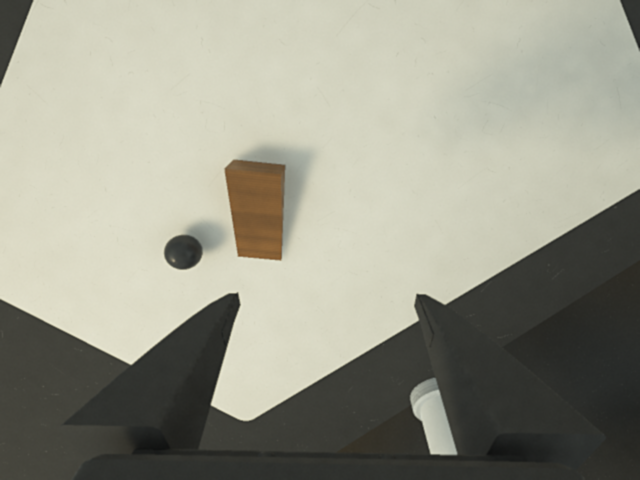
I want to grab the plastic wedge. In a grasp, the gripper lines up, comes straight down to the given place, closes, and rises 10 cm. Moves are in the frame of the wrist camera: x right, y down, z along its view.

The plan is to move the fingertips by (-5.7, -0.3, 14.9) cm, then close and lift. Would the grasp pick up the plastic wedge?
No.
